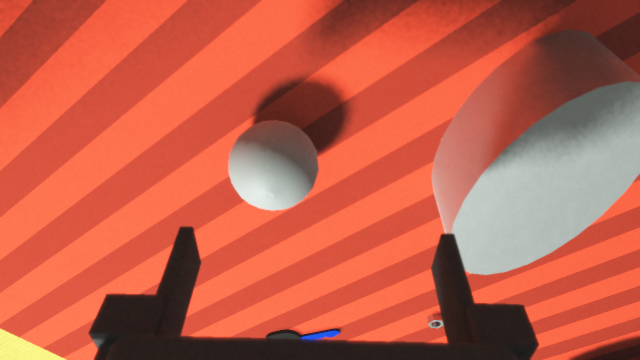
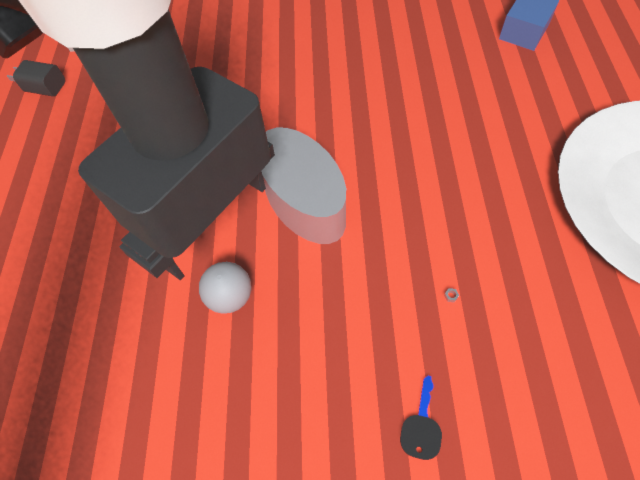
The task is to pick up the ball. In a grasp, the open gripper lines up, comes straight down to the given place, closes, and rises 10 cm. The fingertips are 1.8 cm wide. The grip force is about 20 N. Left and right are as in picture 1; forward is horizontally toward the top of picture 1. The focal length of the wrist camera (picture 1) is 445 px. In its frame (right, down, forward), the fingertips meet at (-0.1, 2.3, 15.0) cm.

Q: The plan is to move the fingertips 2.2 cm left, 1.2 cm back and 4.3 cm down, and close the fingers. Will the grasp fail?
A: Yes.

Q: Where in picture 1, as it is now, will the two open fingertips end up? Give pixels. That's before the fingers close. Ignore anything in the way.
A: (173, 189) and (359, 194)

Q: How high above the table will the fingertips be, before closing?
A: 3.4 cm
